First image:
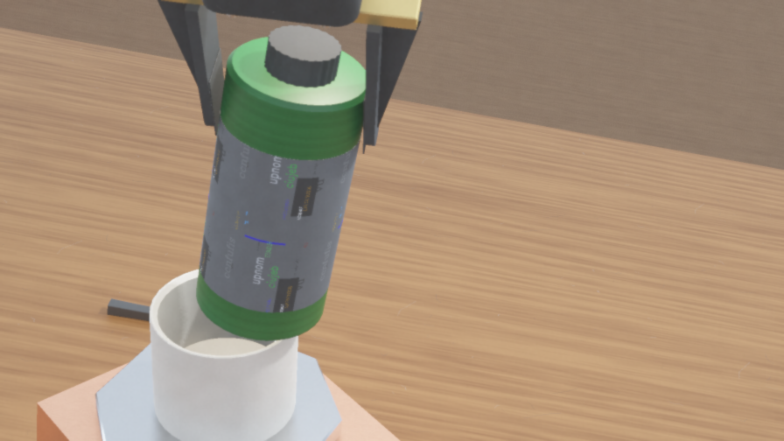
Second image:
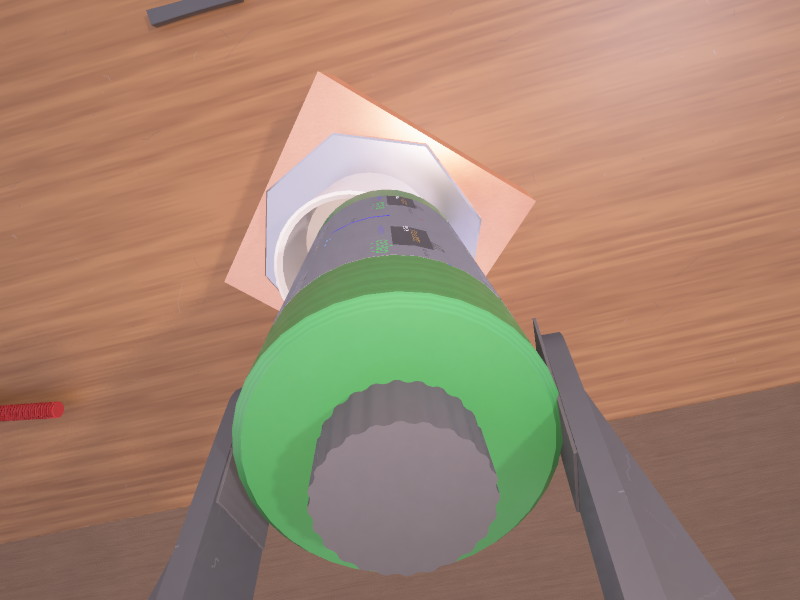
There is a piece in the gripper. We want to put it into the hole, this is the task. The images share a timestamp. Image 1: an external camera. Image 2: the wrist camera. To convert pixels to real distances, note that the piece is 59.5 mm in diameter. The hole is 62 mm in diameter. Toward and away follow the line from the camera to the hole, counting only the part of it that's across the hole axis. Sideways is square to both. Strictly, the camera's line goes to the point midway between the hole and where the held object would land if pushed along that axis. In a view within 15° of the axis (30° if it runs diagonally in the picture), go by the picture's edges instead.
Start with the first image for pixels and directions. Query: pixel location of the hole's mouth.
(224, 309)
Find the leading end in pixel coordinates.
(260, 300)
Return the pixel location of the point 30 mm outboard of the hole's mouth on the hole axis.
(224, 257)
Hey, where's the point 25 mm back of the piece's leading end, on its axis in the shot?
(267, 258)
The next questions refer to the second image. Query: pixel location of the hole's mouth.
(353, 272)
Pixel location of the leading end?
(386, 262)
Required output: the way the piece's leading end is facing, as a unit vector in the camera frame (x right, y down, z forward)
[-0.04, -0.34, 0.94]
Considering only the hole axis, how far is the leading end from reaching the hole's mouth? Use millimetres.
5.5 mm
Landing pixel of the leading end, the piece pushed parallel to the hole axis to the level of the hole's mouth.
(388, 259)
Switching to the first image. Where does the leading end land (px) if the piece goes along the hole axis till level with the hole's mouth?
(259, 310)
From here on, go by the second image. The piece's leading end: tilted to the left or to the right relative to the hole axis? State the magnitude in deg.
left, 6 deg
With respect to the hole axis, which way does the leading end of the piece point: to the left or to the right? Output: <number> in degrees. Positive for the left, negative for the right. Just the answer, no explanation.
6
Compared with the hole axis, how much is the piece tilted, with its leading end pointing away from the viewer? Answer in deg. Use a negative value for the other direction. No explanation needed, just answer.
4
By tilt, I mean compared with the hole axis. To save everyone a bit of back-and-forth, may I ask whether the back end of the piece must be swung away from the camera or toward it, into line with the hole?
Away
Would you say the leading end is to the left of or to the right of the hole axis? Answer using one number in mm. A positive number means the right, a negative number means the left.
11.0
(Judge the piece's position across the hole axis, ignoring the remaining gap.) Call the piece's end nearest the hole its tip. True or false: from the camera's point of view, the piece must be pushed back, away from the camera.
True
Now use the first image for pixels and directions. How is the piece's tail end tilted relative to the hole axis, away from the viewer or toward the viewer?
toward
